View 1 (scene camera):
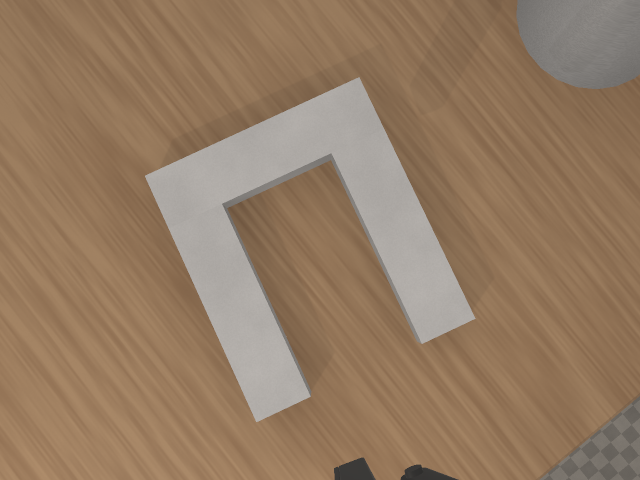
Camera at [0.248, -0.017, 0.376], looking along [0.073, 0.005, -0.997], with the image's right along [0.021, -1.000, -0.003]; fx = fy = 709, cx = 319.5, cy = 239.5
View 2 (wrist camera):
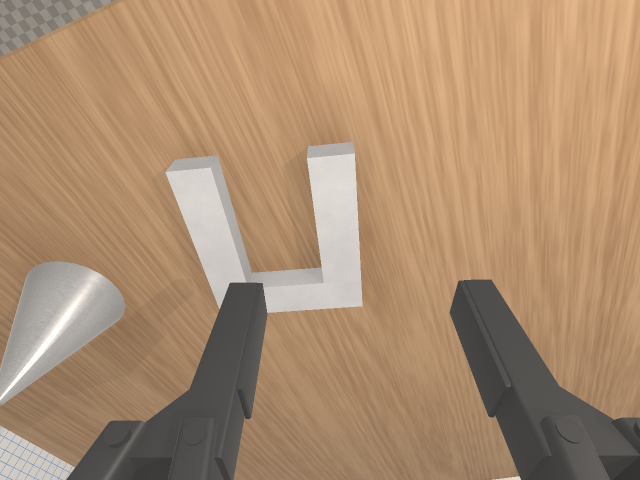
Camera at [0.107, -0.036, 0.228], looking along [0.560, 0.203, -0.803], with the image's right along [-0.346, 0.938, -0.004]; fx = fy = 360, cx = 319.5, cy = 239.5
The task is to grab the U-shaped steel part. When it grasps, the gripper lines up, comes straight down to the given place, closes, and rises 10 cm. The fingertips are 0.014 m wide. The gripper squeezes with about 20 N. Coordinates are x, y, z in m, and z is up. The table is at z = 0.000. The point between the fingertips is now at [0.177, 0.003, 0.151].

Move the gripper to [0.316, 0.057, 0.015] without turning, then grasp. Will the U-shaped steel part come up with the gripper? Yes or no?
No

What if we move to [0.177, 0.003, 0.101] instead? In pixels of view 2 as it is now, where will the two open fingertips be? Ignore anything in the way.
[280, 210] and [417, 208]

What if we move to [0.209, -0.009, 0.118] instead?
[228, 282] and [364, 281]

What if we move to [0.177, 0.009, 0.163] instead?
[281, 334] and [484, 332]

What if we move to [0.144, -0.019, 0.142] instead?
[224, 169] and [443, 165]

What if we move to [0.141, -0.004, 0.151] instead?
[277, 193] and [511, 190]

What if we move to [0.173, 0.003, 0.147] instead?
[270, 281] and [457, 278]

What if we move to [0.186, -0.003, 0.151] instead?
[240, 313] and [421, 311]
